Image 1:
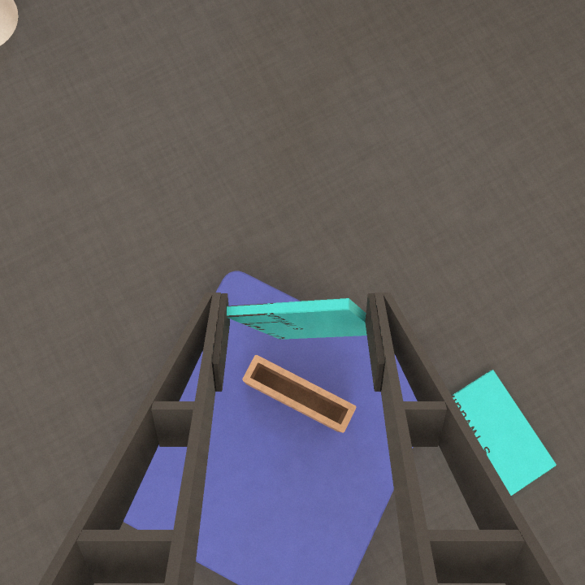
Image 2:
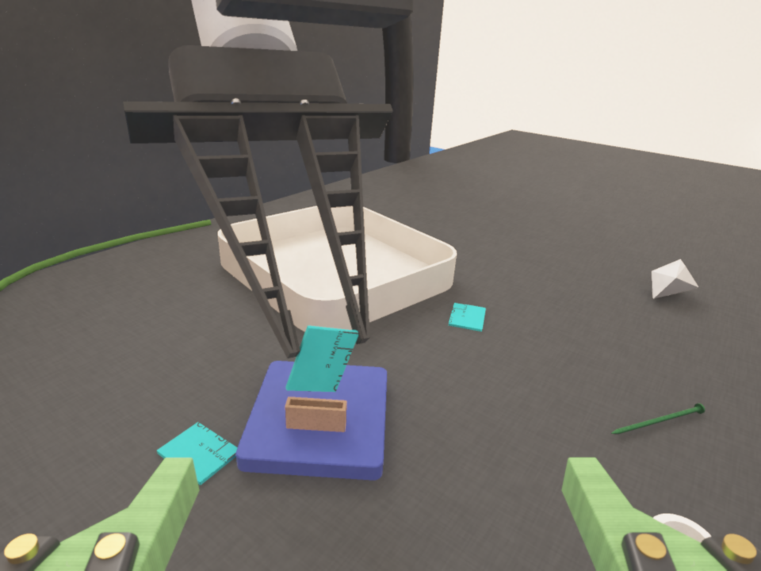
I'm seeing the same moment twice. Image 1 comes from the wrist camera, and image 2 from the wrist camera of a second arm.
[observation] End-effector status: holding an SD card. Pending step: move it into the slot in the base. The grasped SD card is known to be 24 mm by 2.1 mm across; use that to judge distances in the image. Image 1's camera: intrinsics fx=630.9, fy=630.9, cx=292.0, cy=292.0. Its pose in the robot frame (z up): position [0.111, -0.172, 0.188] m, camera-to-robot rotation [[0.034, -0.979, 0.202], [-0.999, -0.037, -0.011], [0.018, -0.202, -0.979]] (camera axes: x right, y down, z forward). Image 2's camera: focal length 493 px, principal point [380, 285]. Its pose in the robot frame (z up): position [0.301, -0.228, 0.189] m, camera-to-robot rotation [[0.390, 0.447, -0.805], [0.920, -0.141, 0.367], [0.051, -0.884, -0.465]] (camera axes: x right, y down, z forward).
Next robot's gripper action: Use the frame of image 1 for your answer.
Tilt the SD card's tail end 19° to the right, pivoting on its bottom. Roll it 27° clockwise, as seen from its tail end. Move the SD card 6.4 mm to the left and 12.9 mm toward the bottom of the picture. Then slide it straight in.

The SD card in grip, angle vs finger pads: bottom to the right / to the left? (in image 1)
right
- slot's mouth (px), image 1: [299, 393]
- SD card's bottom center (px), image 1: [329, 332]
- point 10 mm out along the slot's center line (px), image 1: [300, 391]
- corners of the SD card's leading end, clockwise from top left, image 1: [280, 330], [380, 325], [381, 335], [280, 339]
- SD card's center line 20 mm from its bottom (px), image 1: [304, 318]
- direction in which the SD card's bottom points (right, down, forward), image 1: [0.31, 0.20, 0.93]
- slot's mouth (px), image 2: [316, 403]
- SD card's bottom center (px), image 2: [311, 390]
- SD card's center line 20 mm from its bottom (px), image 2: [325, 352]
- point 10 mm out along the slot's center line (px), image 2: [316, 387]
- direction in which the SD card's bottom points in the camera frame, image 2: [-0.35, 0.88, 0.32]
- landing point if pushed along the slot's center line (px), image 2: [311, 424]
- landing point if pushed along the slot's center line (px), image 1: [323, 343]

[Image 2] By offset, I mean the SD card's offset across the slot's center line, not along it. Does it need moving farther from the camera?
Yes.

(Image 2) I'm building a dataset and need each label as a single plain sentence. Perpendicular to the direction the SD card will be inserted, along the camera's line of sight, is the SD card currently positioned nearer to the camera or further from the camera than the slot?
It is positioned nearer to the camera.
